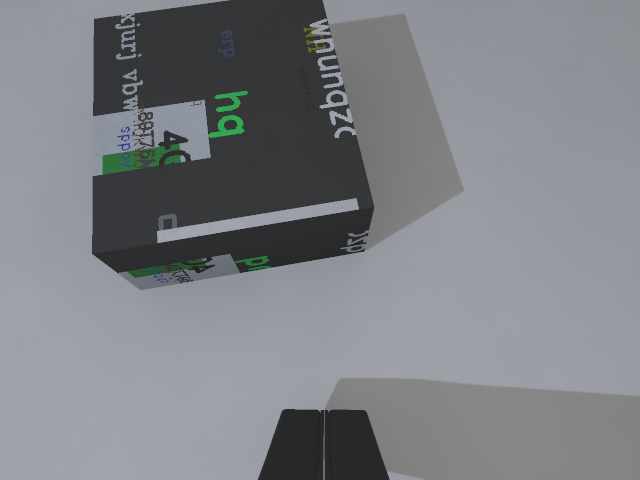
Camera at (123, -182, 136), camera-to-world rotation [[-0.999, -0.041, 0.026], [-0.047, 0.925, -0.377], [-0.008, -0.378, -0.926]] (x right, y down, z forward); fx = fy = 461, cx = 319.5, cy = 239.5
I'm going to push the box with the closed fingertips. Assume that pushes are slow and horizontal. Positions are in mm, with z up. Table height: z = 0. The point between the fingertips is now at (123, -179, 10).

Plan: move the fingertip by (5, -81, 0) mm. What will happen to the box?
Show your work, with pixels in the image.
The push goes from (324, 439) to (319, 161).
In the image, it goes mostly up.
The center of mass is at (231, 137). Projected to the push's height, it's at (234, 148).
The push's line passes right of the center of mass.
Pushing up, right of the center of mass, turns it counterclockwise.
Answer: It slides, and turns counterclockwise by about 25° (seen from above).
